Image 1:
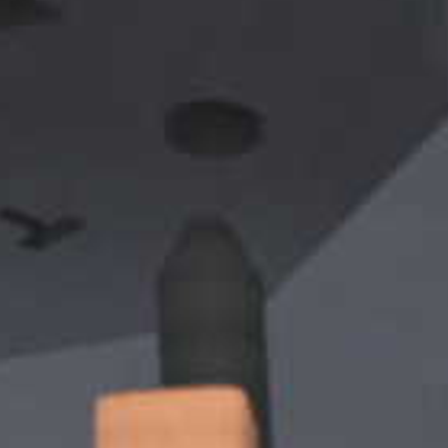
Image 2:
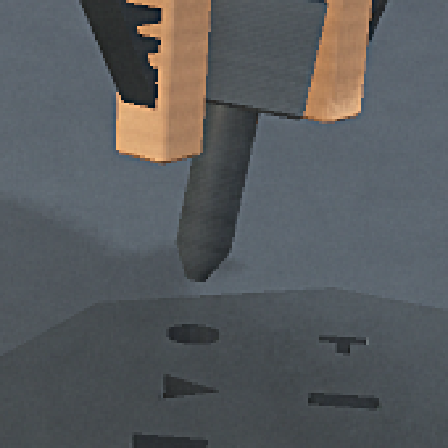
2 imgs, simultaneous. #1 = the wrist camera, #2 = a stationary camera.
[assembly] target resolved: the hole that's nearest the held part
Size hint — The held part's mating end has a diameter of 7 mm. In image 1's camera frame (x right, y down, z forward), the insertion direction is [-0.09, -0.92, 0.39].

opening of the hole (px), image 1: [214, 129]
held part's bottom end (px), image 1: [205, 219]
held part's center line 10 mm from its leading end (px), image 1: [214, 365]
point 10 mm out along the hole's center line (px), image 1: [215, 256]
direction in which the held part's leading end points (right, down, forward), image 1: [-0.09, -0.98, 0.17]
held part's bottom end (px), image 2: [195, 280]
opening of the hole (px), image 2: [193, 334]
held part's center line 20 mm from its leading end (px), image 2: [228, 120]
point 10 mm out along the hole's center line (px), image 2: [197, 259]
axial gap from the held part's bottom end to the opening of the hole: 7.5 mm
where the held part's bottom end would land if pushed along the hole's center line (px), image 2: [192, 336]
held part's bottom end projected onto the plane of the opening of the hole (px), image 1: [204, 124]
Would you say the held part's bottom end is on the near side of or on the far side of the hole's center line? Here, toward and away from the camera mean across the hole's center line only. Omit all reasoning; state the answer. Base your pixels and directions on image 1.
near side
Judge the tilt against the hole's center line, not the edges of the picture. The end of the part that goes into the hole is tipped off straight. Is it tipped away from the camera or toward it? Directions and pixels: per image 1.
toward
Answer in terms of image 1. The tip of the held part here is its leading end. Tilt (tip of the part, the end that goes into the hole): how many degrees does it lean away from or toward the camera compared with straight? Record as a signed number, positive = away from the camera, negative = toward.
-13°
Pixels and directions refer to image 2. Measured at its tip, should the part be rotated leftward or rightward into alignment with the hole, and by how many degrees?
Rightward, 8°
